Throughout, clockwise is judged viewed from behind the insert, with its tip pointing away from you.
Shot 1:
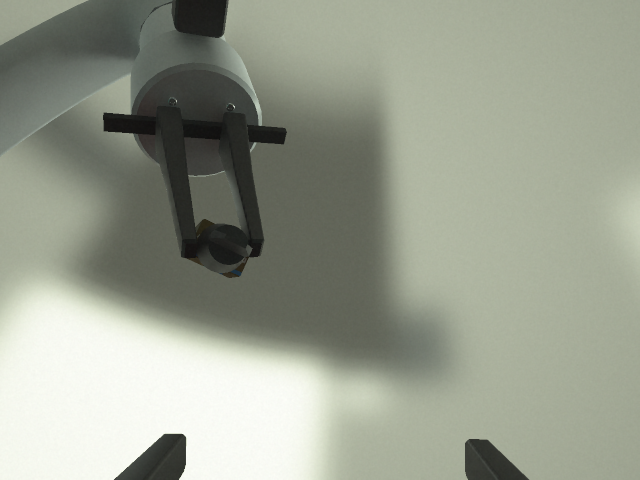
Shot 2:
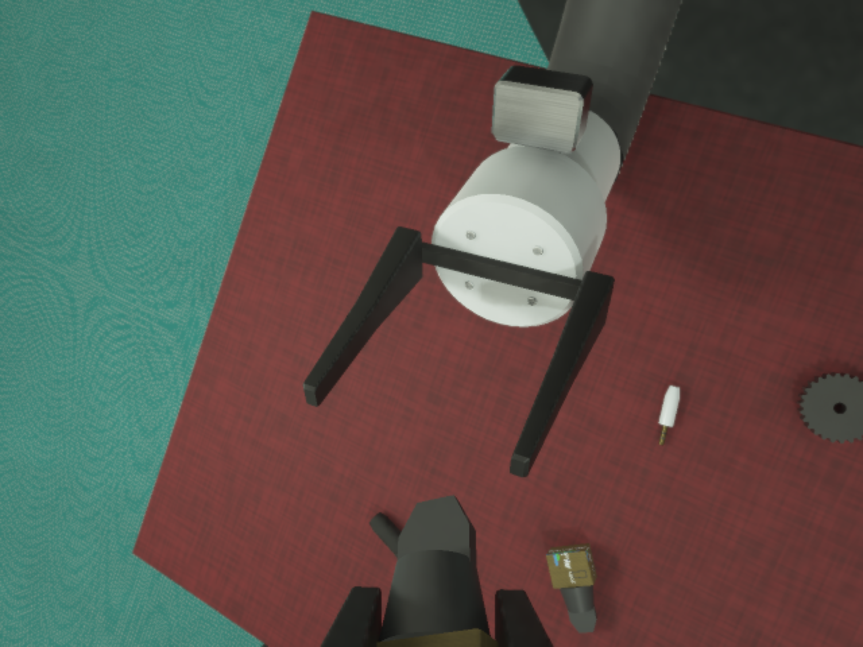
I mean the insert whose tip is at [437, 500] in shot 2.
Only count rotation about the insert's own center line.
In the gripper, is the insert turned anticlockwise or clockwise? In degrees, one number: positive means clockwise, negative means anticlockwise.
-26
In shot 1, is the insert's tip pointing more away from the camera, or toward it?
Toward
